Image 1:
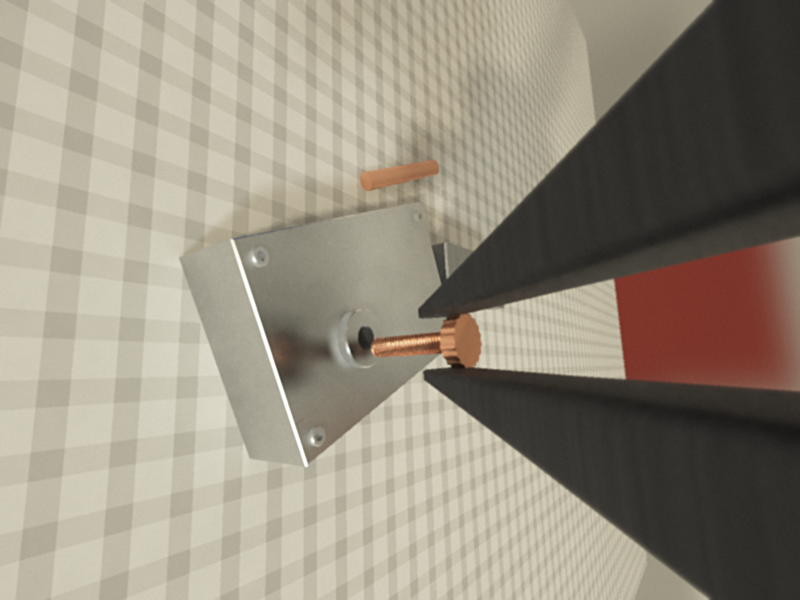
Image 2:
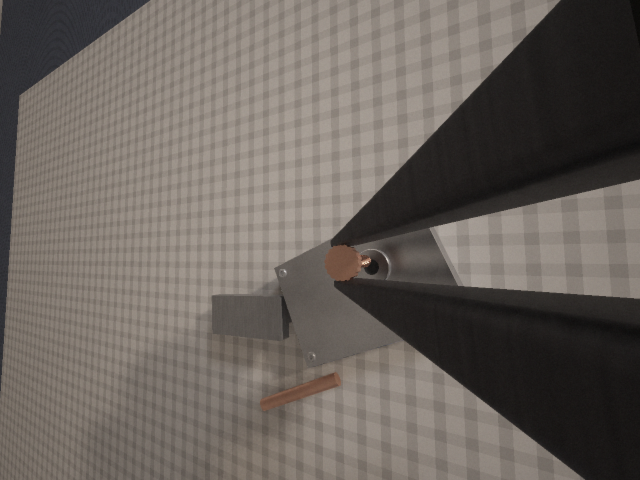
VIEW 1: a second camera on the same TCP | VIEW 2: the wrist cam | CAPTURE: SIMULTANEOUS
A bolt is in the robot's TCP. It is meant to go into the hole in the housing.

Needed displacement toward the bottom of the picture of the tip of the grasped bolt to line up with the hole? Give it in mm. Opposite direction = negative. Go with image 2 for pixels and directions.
3.2

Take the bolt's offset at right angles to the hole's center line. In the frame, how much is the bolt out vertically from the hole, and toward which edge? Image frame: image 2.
3.2 mm, toward the top edge

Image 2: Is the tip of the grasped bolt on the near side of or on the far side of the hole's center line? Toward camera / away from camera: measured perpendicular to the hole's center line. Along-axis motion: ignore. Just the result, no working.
far side

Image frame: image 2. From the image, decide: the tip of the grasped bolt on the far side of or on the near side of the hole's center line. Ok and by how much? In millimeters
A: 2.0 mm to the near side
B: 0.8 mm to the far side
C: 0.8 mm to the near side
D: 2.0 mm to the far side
D

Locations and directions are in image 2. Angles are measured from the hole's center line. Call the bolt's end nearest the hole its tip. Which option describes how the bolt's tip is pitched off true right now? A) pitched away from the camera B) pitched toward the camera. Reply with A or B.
A

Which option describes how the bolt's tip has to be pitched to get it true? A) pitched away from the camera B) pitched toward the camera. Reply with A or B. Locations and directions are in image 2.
B
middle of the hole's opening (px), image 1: [366, 337]
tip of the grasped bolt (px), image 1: [377, 347]
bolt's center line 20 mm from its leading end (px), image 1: [432, 343]
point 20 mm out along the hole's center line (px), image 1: [422, 332]
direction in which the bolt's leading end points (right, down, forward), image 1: [-0.78, 0.13, 0.61]
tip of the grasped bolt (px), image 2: [364, 261]
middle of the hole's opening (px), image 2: [371, 267]
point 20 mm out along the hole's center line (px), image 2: [356, 269]
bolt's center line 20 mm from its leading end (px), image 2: [350, 262]
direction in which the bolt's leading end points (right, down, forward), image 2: [0.44, 0.06, 0.89]
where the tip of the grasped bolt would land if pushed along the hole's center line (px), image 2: [366, 260]
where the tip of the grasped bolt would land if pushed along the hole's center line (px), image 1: [371, 348]

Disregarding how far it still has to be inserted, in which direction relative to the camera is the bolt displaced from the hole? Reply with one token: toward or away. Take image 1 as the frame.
away

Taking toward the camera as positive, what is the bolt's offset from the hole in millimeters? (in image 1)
-2.0 mm

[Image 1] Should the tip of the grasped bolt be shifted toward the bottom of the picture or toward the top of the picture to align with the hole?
up

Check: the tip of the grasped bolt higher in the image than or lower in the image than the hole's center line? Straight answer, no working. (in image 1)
lower
